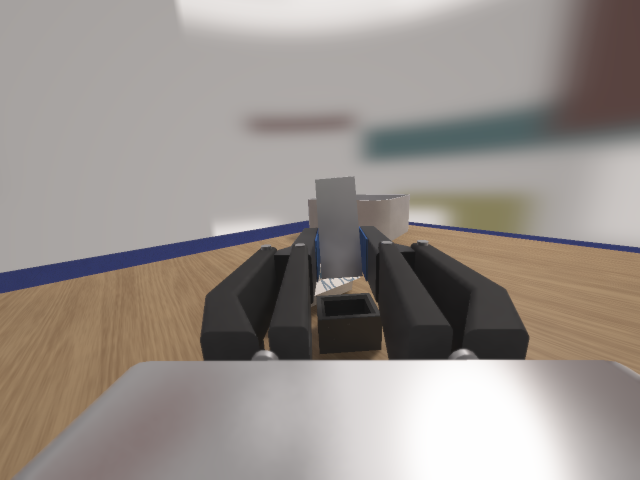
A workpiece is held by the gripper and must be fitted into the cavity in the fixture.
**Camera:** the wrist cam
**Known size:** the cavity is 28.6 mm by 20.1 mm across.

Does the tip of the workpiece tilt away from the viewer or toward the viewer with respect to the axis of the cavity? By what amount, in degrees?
toward, 19°
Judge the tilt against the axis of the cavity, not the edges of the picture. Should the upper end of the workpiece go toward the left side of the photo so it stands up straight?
No
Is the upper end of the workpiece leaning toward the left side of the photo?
Yes
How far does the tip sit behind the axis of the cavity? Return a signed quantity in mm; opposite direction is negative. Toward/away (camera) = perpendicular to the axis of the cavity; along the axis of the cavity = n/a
0.4
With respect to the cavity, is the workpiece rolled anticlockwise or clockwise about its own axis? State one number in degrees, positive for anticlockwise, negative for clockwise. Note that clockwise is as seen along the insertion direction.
-5
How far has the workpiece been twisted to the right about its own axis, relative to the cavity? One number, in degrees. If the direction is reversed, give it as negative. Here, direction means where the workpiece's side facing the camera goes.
-5
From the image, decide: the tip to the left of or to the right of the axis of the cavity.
left
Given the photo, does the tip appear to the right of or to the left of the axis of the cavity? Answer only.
left
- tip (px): (341, 276)
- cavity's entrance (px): (346, 304)
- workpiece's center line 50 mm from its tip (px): (336, 199)
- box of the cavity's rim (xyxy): [323, 296, 371, 314]
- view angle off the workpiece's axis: 85°
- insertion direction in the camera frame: [0.04, 0.97, 0.24]
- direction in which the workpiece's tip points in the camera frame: [0.07, 0.99, -0.08]
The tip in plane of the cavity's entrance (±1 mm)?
no
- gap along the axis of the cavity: 19.6 mm
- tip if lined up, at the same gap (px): (345, 276)
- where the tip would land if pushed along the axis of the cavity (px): (342, 304)
